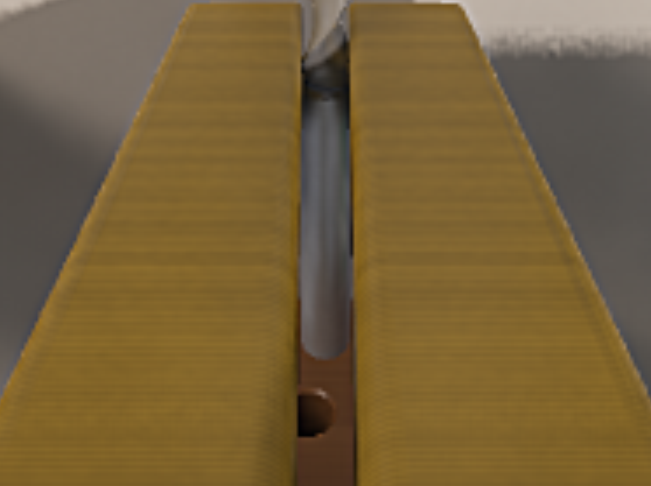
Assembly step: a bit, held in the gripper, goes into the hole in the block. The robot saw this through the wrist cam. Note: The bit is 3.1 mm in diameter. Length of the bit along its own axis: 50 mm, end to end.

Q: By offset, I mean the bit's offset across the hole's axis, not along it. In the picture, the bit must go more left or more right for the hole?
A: More left
